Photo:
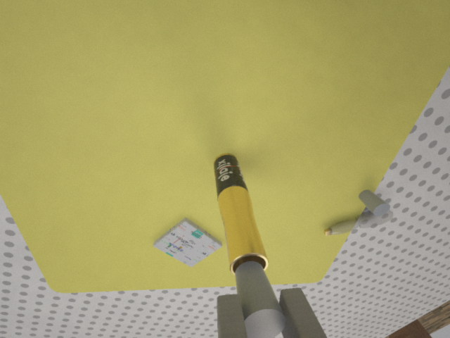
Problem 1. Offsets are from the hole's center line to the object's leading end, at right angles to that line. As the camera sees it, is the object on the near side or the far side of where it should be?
the far side
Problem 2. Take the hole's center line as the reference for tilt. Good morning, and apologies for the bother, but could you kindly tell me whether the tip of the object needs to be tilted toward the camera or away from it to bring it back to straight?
Toward
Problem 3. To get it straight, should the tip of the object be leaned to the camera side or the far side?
Lean it 12° to the camera side.
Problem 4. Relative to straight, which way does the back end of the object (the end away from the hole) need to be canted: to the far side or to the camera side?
Far side
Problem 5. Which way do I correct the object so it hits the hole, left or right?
right
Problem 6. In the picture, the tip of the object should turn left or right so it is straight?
right
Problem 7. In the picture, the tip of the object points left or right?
left
